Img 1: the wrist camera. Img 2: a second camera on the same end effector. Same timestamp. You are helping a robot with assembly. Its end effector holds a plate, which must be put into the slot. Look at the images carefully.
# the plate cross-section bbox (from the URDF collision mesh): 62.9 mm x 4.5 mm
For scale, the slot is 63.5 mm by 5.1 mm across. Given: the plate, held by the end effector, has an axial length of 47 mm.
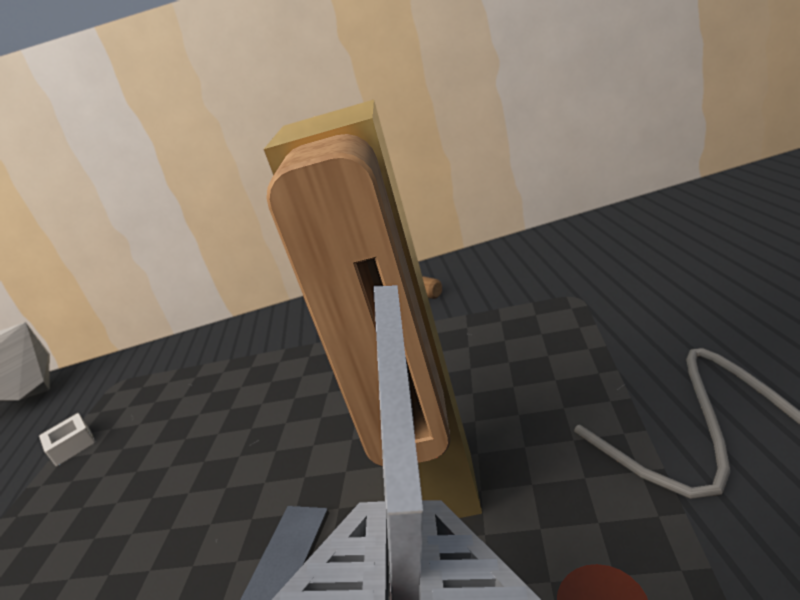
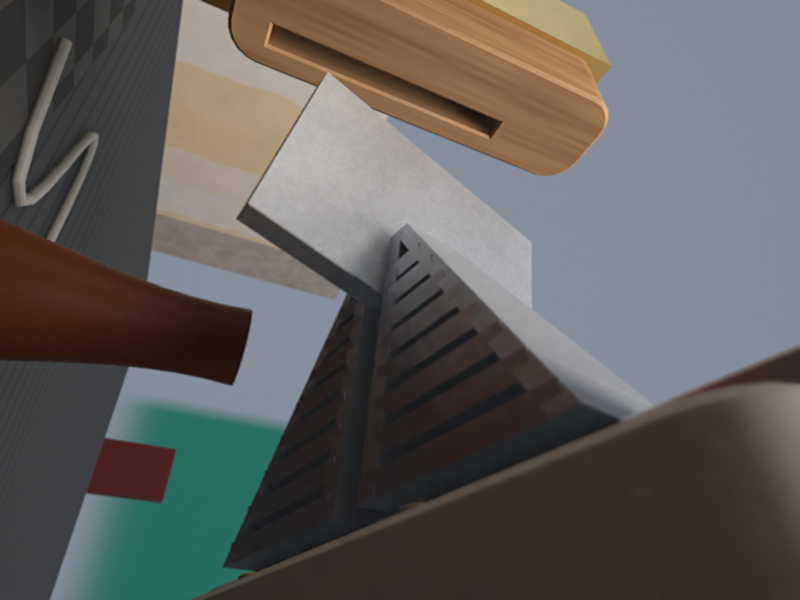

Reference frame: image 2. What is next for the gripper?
Tilt the plate's rear end 10.0° to the right and 5.9° away from the viewer, pivoting on its leading end. Roll it 13.6° anticlockwise, as seen from its rear end. Move the plate 9 mm to the left and 5 mm toward the viewer. Then slide it straight in.
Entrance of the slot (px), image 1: (396, 359)
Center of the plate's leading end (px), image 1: (389, 392)
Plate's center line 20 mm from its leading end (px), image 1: (394, 468)
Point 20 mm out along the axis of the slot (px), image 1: (398, 404)
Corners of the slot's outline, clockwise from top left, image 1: (356, 264), (374, 259), (430, 438), (415, 441)
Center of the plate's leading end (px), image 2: (432, 170)
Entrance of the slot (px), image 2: (390, 86)
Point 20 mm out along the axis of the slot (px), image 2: (390, 131)
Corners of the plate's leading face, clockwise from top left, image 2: (328, 71), (531, 241), (517, 251), (316, 86)
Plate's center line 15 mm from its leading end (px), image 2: (423, 208)
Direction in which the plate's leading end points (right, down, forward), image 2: [0.18, -0.71, 0.68]
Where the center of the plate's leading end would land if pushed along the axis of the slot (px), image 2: (426, 102)
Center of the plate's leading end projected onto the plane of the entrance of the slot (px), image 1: (387, 328)
